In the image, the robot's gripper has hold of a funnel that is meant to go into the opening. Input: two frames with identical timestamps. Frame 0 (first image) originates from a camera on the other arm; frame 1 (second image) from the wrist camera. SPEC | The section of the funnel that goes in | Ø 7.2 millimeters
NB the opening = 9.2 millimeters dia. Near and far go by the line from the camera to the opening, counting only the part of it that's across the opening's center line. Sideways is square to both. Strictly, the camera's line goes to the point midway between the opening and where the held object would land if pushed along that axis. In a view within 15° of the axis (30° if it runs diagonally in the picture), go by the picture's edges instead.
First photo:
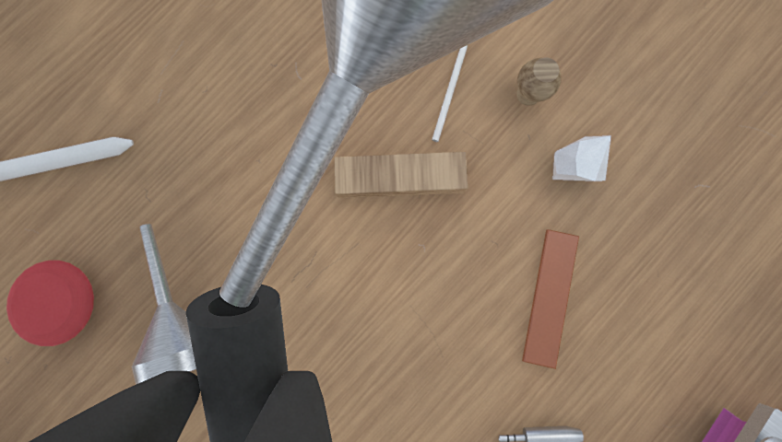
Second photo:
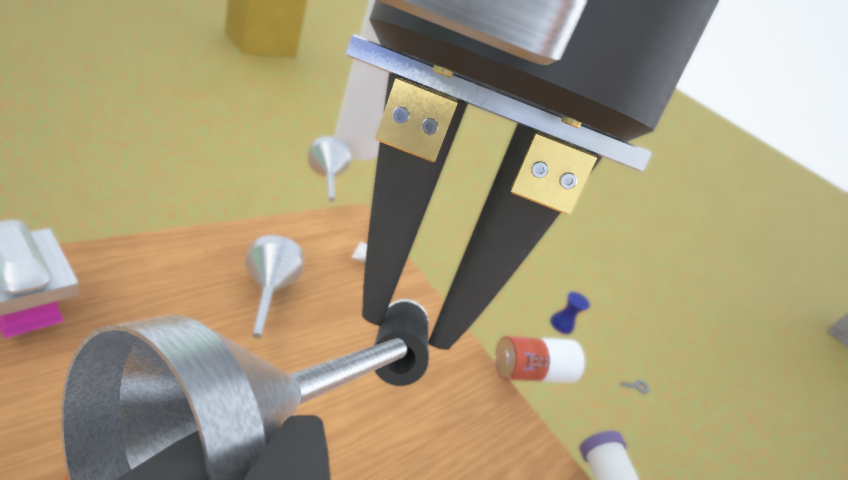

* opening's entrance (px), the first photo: (234, 303)
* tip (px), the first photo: (235, 297)
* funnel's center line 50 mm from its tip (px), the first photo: (373, 36)
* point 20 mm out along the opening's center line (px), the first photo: (219, 202)
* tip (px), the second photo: (398, 348)
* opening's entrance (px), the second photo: (400, 359)
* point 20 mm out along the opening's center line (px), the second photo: (396, 389)
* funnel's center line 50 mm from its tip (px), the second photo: (260, 402)
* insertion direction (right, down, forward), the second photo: [0.01, -0.17, 0.99]
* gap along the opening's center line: 3.7 mm
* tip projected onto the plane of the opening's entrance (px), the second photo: (398, 343)
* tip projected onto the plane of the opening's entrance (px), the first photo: (237, 315)
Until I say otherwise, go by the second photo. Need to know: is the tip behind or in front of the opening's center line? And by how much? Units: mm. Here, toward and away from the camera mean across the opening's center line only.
in front, 4.8 mm
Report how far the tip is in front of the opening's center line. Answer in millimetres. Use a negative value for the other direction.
+4.8
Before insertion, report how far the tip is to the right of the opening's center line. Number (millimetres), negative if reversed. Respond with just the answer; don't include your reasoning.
-1.0
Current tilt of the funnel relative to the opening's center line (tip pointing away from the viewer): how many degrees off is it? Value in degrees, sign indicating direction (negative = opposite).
+2
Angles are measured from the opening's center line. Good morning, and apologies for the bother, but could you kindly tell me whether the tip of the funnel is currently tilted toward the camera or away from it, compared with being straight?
Away
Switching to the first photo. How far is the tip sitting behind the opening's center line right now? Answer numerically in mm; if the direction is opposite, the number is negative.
-4.9
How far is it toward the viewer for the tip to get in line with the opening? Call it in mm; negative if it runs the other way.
-4.9
